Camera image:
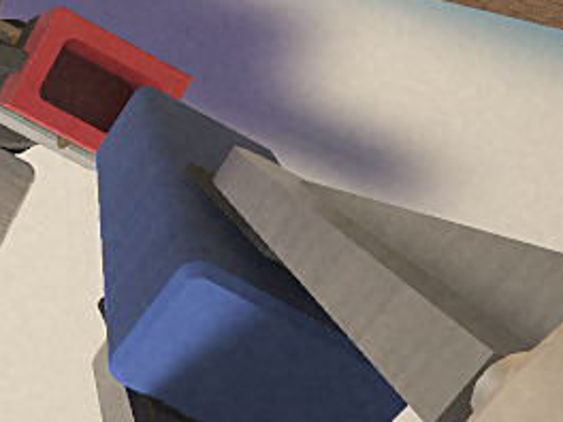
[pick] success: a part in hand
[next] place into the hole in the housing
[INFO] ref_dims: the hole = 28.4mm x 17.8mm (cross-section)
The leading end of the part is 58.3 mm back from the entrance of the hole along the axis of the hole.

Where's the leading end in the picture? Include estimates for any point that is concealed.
(182, 155)

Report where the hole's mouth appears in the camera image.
(100, 91)

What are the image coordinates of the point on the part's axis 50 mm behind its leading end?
(233, 303)

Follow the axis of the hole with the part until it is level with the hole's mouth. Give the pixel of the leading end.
(102, 132)

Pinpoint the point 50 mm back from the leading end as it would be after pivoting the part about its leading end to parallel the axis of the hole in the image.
(332, 198)

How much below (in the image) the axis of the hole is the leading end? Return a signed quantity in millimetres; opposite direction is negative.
10.4

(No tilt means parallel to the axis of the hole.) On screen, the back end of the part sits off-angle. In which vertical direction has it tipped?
Down

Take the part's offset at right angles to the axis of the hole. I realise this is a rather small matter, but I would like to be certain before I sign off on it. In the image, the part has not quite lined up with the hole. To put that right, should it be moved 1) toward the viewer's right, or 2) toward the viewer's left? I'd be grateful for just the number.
2

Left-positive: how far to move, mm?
0.8 mm

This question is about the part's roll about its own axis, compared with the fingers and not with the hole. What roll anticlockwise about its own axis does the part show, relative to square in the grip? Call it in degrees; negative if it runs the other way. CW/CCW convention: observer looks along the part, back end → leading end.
0
